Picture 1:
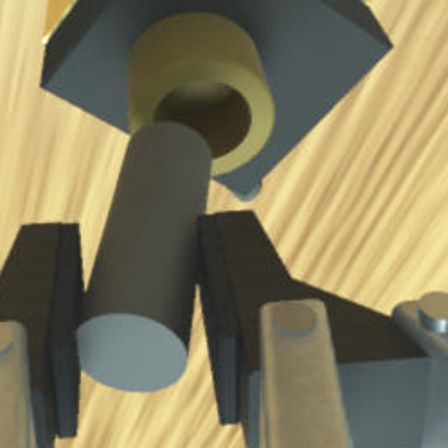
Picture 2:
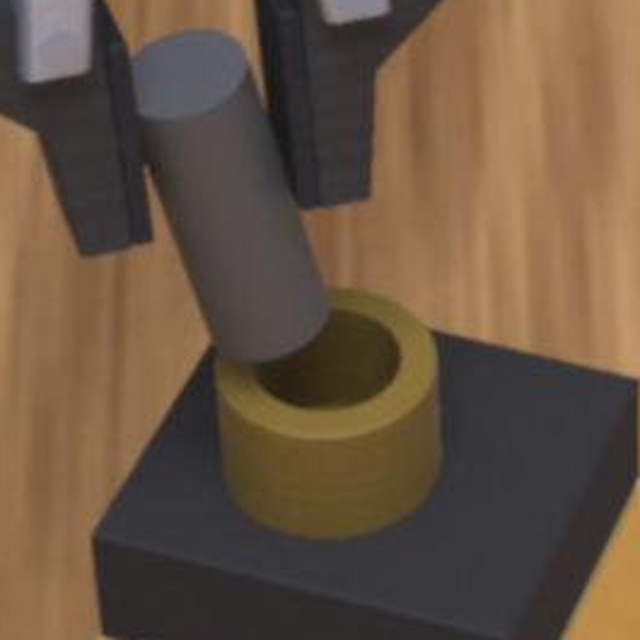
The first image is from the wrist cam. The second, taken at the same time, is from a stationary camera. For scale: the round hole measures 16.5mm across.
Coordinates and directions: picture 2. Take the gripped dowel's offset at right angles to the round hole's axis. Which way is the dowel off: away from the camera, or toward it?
toward

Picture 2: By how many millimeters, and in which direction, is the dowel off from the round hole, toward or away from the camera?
1.4 mm toward the camera

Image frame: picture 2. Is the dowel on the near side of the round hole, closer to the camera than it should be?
Yes

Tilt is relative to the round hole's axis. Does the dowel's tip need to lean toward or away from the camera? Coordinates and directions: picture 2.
It needs to lean toward the camera.

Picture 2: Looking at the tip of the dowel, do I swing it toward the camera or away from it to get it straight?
Toward

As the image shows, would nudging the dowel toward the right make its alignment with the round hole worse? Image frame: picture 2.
No

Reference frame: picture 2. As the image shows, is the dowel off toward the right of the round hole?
No

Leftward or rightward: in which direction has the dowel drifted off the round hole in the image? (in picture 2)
Leftward

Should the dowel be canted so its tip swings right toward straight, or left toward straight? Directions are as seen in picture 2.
Left

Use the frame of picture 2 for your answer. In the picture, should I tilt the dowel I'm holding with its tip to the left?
Yes

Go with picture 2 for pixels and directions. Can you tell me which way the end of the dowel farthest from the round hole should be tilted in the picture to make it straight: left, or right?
Right
